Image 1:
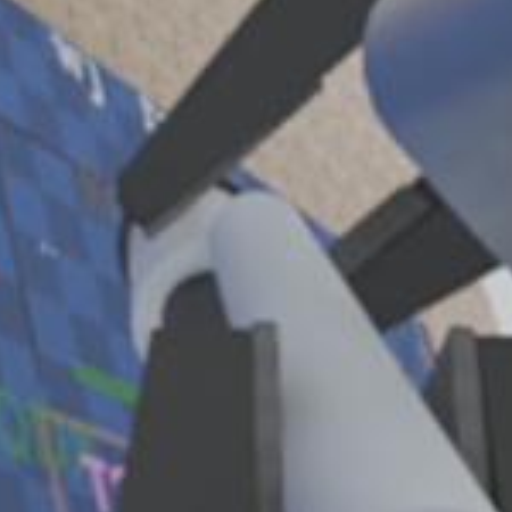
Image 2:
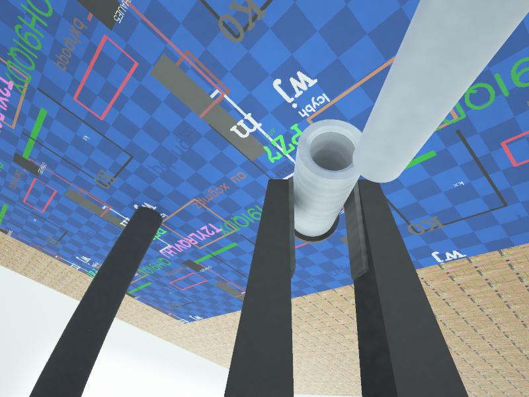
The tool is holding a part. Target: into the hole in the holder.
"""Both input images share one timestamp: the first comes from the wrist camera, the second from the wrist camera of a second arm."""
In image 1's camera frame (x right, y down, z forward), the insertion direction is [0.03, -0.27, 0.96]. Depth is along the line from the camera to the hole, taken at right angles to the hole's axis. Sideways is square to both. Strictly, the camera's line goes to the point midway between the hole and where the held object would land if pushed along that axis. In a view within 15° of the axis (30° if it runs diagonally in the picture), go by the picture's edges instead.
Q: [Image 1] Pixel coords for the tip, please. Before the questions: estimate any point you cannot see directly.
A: (256, 239)

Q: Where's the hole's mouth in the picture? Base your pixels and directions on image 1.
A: (211, 322)

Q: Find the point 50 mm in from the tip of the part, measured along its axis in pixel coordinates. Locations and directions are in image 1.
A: (339, 419)

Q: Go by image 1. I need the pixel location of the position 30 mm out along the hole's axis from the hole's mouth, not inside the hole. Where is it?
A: (235, 419)

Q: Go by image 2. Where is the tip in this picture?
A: (377, 160)

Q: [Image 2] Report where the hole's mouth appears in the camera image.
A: (333, 148)

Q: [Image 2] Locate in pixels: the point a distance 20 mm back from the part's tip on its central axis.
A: (441, 54)

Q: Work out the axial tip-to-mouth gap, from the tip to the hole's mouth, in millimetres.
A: 9 mm

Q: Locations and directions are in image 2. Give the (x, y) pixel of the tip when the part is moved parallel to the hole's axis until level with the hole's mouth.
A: (362, 185)

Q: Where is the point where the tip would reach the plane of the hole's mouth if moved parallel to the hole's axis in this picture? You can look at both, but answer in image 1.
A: (247, 221)

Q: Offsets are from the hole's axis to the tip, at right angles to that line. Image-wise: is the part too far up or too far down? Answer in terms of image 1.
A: Too far up

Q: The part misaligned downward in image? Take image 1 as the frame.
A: No

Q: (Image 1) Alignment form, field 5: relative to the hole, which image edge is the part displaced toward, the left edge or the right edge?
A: Right edge

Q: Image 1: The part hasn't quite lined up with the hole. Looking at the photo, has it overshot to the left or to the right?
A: It has overshot to the right.
